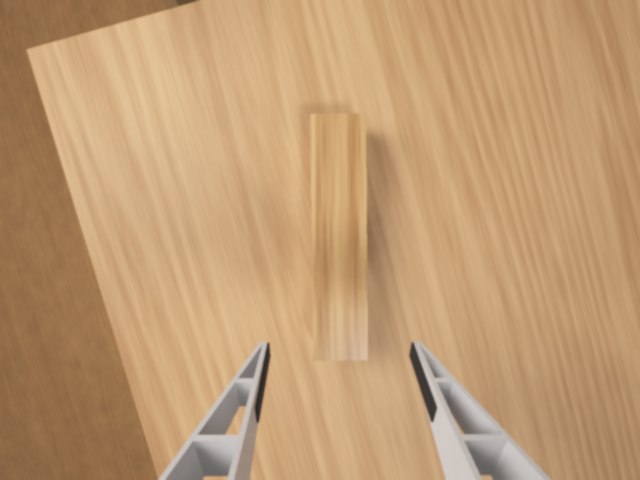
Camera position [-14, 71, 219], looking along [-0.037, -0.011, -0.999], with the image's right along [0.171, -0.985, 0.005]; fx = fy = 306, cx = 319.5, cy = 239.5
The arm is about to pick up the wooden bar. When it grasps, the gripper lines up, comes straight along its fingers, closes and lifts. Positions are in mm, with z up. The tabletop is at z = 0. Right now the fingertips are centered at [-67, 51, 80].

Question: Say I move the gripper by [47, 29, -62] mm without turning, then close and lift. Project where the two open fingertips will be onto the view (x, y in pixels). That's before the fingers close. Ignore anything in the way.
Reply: [253, 234] and [351, 234]

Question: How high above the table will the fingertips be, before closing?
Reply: 19 mm

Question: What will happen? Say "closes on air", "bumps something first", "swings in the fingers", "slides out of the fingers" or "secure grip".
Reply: bumps something first
